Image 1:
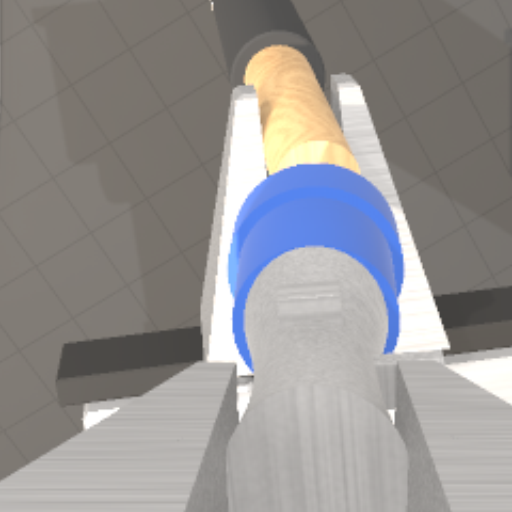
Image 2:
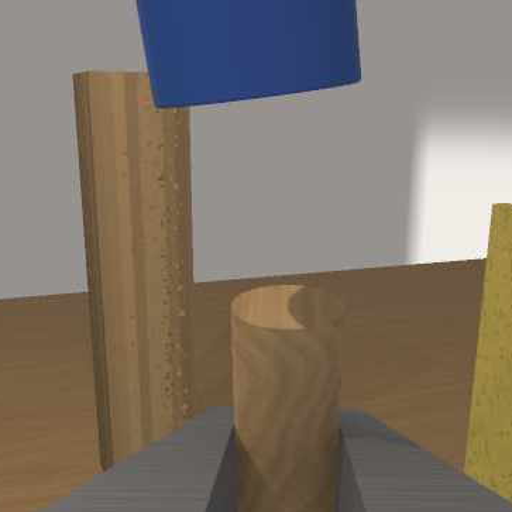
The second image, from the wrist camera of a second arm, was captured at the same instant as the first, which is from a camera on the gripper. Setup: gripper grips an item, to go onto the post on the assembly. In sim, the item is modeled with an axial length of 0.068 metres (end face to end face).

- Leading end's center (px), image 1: (315, 242)
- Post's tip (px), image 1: (317, 183)
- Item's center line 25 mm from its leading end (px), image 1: (315, 307)
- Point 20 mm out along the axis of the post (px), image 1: (334, 228)
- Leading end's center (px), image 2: (257, 94)
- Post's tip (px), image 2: (287, 305)
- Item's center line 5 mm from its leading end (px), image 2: (252, 49)
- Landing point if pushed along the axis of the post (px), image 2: (259, 301)
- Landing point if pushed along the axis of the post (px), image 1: (294, 178)
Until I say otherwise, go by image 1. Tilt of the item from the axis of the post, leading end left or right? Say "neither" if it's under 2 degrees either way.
Right
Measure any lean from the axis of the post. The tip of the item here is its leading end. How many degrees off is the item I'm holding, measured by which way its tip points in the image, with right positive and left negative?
6°
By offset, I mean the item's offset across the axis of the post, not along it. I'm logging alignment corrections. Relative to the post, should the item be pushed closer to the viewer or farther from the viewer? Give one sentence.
It should be pushed farther from the viewer.
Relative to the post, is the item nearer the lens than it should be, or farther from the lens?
Nearer
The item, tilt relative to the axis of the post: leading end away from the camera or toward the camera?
Away
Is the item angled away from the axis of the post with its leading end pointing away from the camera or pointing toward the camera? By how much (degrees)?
Away, 7 degrees
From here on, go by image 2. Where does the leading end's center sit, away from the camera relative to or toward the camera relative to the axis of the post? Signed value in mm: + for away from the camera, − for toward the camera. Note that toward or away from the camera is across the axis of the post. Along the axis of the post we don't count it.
1.3
